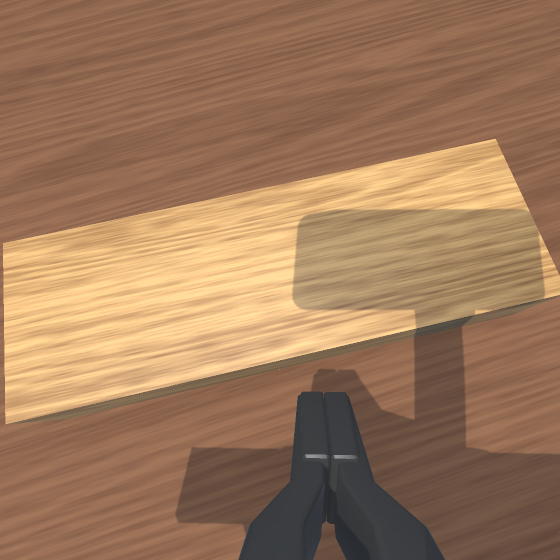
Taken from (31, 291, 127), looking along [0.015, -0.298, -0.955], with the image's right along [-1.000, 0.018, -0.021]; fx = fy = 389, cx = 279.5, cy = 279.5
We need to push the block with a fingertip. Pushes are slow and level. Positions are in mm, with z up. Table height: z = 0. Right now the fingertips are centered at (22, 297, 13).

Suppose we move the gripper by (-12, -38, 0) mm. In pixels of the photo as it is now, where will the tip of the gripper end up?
(354, 289)

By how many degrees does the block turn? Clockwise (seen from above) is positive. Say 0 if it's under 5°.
-19

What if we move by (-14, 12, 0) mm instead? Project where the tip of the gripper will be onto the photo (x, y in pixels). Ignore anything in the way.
(376, 471)

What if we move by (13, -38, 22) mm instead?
(270, 269)
